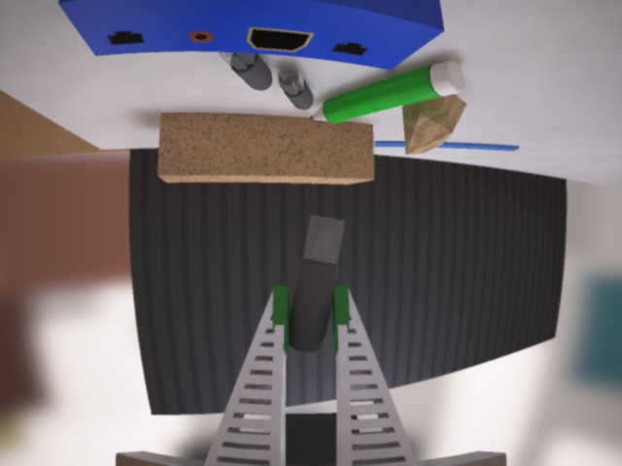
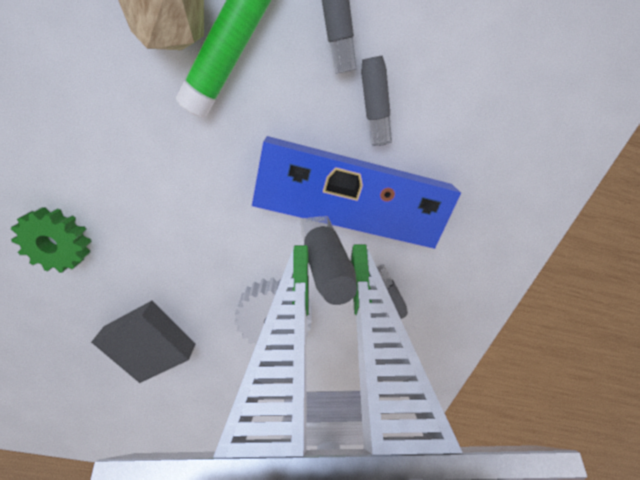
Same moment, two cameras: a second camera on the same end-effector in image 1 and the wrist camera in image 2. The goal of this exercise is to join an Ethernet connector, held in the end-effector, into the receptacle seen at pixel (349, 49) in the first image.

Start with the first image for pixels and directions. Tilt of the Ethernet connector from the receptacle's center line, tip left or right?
right

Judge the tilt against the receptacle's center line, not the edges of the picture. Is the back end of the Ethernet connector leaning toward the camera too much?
Yes

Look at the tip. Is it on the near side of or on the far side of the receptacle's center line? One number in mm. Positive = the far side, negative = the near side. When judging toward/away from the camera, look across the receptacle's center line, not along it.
-4

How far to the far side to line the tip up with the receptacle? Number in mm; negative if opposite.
4

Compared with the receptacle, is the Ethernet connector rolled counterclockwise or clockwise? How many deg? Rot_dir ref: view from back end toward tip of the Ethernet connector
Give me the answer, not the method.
counterclockwise, 15 degrees
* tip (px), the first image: (327, 217)
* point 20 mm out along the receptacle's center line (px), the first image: (351, 97)
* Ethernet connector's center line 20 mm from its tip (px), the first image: (317, 275)
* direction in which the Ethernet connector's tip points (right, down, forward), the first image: [0.18, -0.98, -0.01]
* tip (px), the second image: (314, 223)
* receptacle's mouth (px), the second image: (299, 172)
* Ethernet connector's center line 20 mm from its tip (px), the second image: (323, 248)
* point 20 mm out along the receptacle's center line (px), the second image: (297, 183)
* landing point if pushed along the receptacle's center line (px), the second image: (314, 178)
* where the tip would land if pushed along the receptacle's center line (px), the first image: (326, 44)

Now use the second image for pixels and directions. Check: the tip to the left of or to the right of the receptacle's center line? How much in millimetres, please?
right, 9 mm

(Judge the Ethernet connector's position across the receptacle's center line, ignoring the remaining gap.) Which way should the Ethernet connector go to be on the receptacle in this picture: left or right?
left

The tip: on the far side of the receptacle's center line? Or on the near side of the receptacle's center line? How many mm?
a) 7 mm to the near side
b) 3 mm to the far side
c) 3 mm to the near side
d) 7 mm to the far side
b

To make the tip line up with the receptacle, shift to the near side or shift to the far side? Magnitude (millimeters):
near side, 3 mm
